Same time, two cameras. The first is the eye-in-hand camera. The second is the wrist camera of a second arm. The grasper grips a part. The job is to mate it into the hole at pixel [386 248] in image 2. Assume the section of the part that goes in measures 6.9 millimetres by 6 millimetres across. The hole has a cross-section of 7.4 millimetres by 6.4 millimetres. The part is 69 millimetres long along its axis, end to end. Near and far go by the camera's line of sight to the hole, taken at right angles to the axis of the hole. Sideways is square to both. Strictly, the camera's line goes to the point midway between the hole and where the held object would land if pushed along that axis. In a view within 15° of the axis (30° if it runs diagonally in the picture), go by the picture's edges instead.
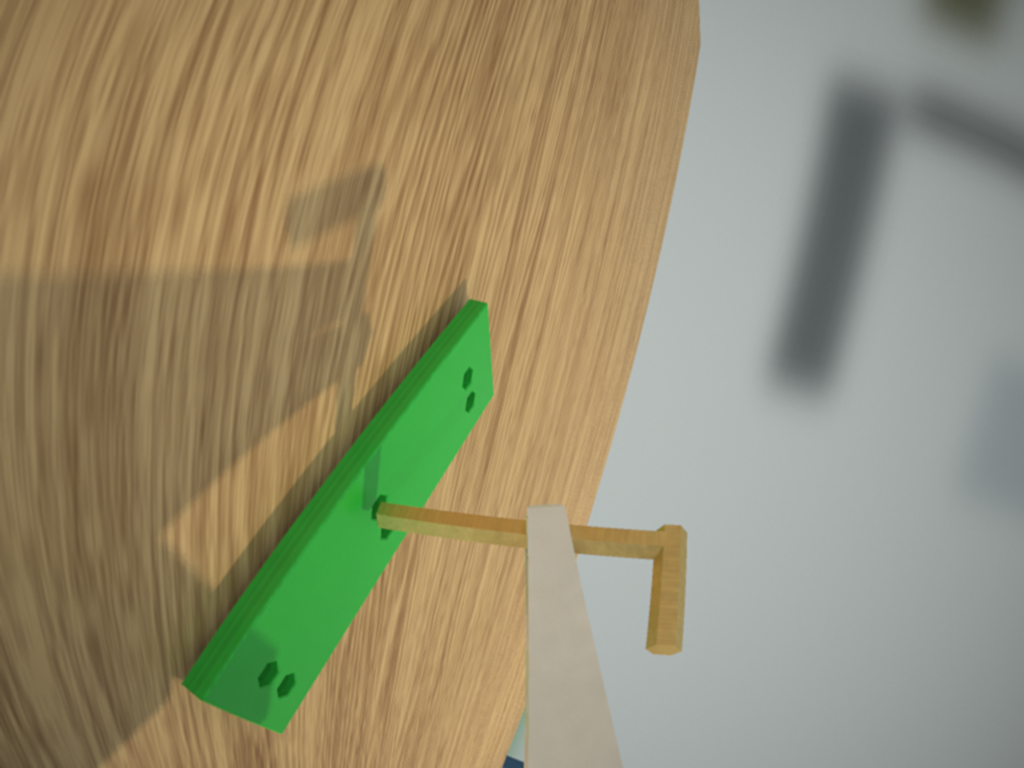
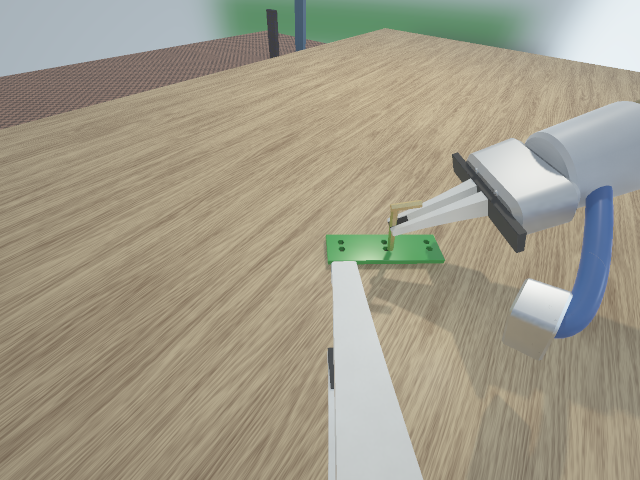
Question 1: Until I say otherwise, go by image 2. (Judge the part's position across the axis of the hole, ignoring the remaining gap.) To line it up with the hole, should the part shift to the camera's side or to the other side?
the other side
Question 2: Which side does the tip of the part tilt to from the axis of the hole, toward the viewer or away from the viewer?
Away
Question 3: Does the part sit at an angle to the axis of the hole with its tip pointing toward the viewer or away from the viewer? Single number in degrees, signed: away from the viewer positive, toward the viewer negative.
11
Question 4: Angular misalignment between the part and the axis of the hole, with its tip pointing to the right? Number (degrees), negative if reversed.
7
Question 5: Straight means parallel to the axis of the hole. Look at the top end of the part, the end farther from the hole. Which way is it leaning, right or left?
Left
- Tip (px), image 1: (381, 514)
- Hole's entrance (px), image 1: (379, 507)
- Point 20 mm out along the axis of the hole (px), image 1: (451, 537)
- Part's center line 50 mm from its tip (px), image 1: (598, 541)
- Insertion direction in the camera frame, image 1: [-0.91, -0.27, 0.30]
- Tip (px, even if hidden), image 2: (390, 249)
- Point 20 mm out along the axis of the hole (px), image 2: (390, 235)
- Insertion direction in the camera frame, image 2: [-0.05, 0.68, 0.73]
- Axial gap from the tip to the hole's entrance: 3.5 mm
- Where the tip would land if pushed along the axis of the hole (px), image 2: (389, 251)
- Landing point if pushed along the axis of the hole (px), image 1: (369, 509)
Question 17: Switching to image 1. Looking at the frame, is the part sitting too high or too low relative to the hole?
Too low
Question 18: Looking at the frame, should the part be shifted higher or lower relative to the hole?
Higher
